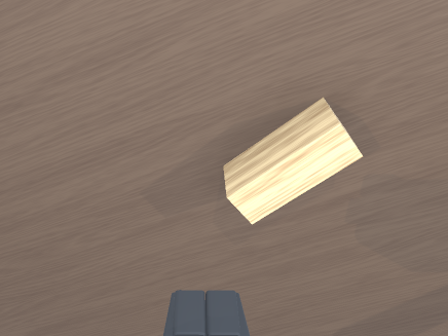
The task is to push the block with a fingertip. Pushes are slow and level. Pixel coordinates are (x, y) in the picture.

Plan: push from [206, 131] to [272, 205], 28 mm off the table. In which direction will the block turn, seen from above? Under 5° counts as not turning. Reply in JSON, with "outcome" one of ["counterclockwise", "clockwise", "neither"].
{"outcome": "counterclockwise"}
